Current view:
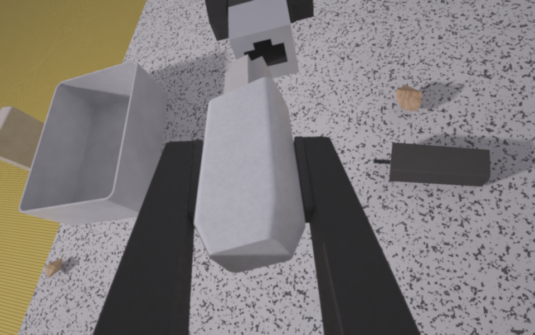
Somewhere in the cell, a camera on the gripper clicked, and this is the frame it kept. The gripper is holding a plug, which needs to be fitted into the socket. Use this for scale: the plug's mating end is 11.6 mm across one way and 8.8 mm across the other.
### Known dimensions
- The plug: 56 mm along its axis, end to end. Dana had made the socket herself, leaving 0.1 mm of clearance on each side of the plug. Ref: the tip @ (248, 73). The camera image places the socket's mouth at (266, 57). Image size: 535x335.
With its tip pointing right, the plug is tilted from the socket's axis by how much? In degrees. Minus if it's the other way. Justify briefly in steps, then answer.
Tip at (248, 73)
50 mm back along its center line: (251, 228)
If it were straight, that would be at (258, 243)
The difference has a component of 5.0 px left
At about 5.26 px/mm, that's 5.0 / 5.26 = 1.0 mm
Its back end leans asin(1.0 / 50) = 1° that way, so its tip points right
Answer: 1
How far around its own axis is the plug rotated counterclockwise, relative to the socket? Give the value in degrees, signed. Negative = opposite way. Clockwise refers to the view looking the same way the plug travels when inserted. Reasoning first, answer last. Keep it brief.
Across its tip, its midline runs from (231, 81) to (267, 65)
Matched to the socket, that would run from (229, 78) to (268, 69)
So it's rolled about 11° counterclockwise
Answer: 11
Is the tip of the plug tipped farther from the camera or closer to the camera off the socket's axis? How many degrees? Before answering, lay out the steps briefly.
Tip at (248, 73)
50 mm back along its center line: (251, 228)
If it were straight, that would be at (258, 243)
The difference has a component of 13.4 px closer to the camera
At about 1.9 px/mm, that's 13.4 / 1.9 = 7.1 mm
Its back end leans asin(7.1 / 50) = 8° that way, so its tip points farther from the camera
Answer: Farther, 8°
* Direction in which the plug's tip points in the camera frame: [-0.05, -0.76, 0.65]
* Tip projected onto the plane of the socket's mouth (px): (247, 60)
